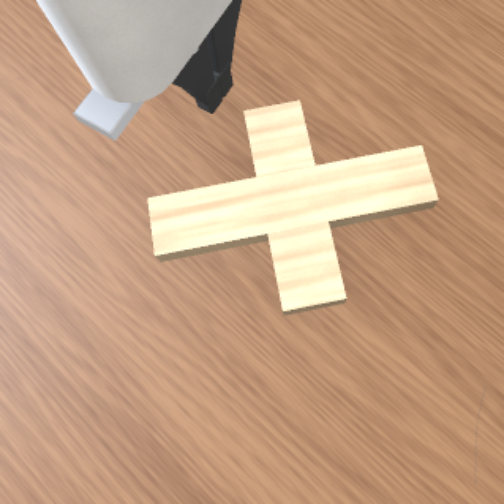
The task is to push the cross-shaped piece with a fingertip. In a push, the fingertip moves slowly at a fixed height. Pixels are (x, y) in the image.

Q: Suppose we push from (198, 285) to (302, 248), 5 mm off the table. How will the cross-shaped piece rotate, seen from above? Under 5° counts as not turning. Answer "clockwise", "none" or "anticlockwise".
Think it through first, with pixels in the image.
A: In the image, it goes mostly right.
The center of mass is at (292, 203).
The push's line passes below the center of mass.
Pushing right, below the center of mass, turns it counterclockwise.
Answer: anticlockwise
